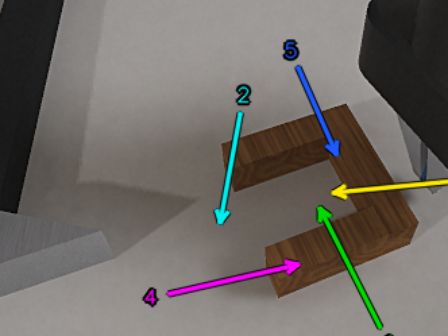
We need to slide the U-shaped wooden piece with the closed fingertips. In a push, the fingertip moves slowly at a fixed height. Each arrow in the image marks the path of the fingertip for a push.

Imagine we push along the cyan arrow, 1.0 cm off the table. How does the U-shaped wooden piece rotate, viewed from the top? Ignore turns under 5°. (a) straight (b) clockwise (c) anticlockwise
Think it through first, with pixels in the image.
The push goes from [240, 113] to [220, 222].
In the image, it goes mostly down.
The center of mass is at [326, 189].
The push's line passes left of the center of mass.
Pushing down, left of the center of mass, turns it counterclockwise.
Answer: c
